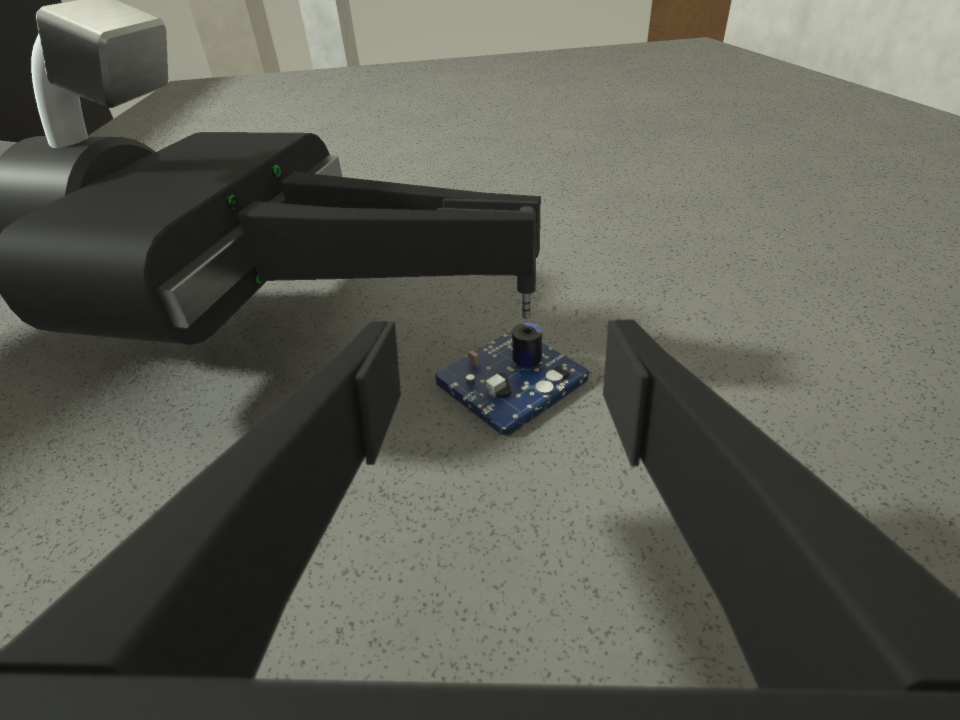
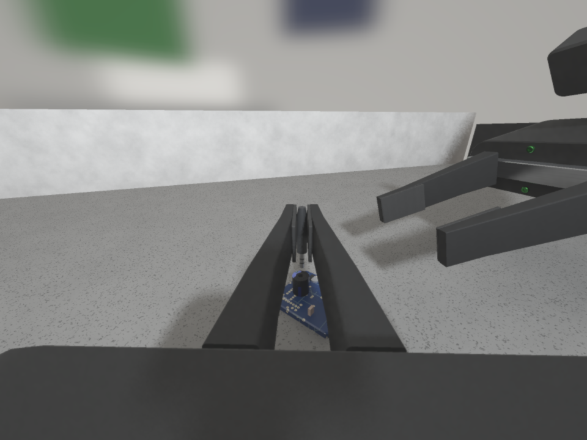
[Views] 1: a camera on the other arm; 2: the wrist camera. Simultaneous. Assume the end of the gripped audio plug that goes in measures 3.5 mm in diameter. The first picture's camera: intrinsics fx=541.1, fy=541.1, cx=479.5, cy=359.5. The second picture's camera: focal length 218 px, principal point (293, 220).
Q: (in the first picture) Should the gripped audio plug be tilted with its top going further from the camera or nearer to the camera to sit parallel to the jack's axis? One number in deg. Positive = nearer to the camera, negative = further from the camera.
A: 0
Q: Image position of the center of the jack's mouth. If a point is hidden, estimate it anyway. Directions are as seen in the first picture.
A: (527, 331)
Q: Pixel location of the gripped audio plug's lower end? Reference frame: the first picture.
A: (526, 317)
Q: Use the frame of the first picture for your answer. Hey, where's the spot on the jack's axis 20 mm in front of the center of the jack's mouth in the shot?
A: (527, 291)
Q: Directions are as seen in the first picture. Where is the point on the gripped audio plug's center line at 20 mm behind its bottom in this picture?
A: (526, 276)
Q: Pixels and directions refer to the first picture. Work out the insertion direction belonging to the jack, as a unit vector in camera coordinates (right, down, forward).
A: [0.05, 0.78, 0.62]
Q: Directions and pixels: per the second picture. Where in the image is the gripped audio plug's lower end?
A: (301, 267)
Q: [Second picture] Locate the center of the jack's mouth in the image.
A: (300, 275)
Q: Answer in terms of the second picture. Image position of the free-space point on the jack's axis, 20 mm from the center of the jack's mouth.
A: (300, 253)
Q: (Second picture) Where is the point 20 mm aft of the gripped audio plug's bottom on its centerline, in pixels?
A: (301, 244)
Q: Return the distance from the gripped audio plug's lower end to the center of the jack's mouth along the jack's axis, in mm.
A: 7.8 mm
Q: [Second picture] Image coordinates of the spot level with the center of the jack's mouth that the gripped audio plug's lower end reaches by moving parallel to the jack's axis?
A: (301, 275)
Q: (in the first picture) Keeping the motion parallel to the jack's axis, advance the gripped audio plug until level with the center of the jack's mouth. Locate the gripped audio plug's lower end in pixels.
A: (526, 332)
